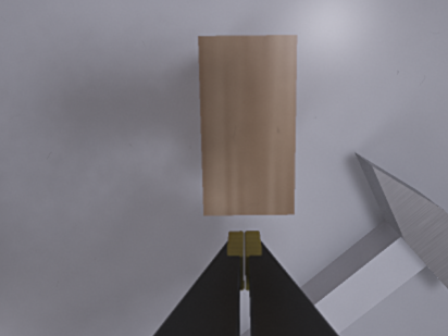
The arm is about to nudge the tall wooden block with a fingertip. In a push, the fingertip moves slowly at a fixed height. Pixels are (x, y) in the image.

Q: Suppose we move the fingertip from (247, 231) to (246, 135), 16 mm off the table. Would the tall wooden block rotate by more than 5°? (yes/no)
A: no
